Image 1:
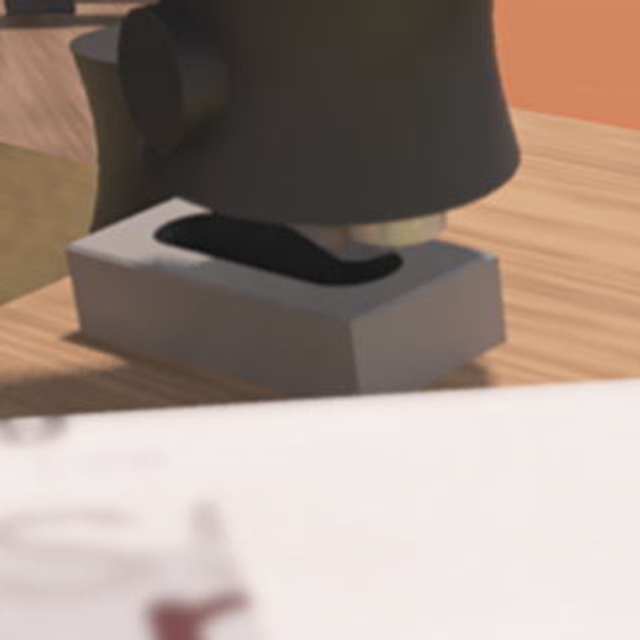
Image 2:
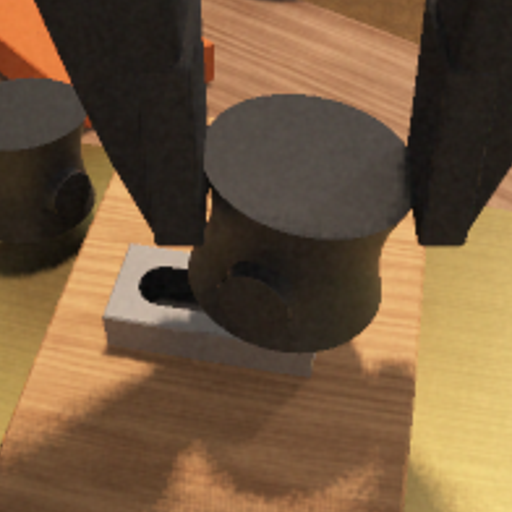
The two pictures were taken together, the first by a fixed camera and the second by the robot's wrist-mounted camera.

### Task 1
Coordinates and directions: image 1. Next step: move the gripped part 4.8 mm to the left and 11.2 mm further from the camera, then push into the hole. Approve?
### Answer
Not yet. Tilt the gripped part's back end 7° to the left and 3° further from the camera, pivoting on its leading end. Roll it 14° anticlockwise, as seen from its back end. Then make that move, and slide it straight in.

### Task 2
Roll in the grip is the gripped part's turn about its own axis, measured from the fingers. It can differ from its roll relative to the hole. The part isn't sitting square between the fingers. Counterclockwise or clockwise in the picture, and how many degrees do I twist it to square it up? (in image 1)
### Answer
Counterclockwise, 23°

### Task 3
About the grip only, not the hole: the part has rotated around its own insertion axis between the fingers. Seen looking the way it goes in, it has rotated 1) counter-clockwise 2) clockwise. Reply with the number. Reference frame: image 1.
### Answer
2
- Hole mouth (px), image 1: (274, 247)
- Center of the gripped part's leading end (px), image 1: (330, 235)
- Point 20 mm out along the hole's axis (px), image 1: (241, 21)
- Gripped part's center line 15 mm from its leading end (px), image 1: (328, 58)
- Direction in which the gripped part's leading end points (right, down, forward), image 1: [-0.01, 0.87, 0.50]
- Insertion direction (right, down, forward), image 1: [0.11, 0.88, 0.46]
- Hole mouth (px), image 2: (216, 293)
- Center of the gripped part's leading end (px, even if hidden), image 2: (279, 304)
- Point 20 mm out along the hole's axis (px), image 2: (213, 214)
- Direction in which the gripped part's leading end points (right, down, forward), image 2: [-0.14, 0.74, 0.66]
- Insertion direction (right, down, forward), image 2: [-0.02, 0.72, 0.69]
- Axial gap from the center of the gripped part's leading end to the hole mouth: 4.5 mm
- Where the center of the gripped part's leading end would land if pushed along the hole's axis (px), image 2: (278, 320)
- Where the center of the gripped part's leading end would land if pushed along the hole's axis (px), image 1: (337, 286)
